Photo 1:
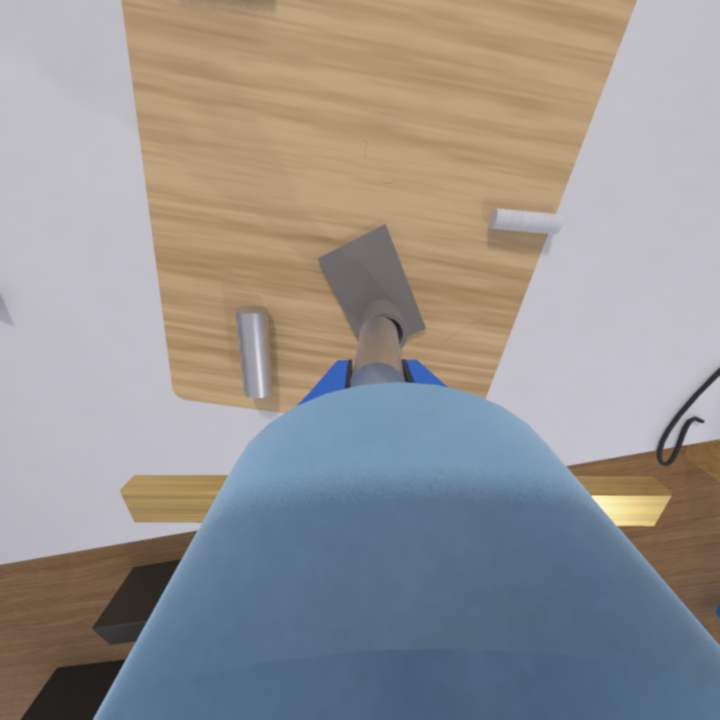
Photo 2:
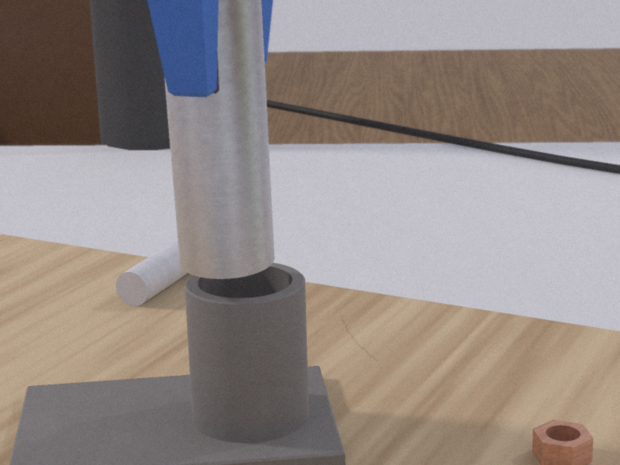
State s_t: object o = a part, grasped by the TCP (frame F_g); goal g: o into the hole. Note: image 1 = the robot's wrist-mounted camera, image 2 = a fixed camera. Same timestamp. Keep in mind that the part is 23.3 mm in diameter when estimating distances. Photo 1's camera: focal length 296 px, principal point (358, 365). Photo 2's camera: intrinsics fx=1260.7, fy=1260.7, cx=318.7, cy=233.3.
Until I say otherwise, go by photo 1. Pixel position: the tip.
(378, 334)

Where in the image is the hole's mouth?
(384, 335)

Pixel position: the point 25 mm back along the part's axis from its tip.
(378, 349)

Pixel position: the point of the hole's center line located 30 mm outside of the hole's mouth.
(388, 352)

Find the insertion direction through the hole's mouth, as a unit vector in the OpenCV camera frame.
[0.02, -0.42, 0.91]

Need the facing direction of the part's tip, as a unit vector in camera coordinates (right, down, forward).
[0.07, -0.42, 0.91]

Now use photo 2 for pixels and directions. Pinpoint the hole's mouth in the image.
(245, 280)

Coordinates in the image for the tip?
(227, 260)

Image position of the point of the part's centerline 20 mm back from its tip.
(222, 183)

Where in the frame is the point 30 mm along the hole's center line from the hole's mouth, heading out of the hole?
(240, 165)

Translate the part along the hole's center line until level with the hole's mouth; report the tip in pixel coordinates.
(228, 285)

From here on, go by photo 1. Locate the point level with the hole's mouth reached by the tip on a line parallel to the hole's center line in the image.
(378, 331)

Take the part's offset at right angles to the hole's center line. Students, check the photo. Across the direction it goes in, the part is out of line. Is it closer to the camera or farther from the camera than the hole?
Closer

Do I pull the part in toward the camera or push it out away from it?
Push it out away from the camera, 3 mm.

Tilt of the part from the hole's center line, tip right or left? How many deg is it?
3° right

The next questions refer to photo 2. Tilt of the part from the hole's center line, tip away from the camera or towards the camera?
Away

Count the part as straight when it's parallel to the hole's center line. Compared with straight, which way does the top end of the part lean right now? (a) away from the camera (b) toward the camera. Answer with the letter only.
b
